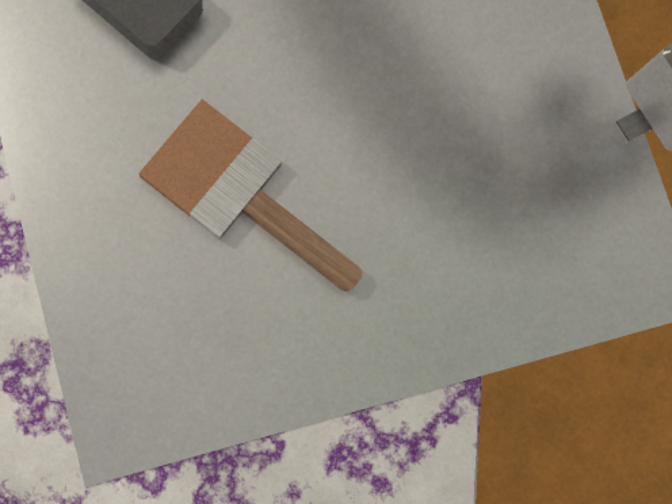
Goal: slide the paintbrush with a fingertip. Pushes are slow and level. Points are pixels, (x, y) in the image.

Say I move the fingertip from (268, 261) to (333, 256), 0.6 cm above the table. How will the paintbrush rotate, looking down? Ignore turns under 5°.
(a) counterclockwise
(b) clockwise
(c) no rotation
a
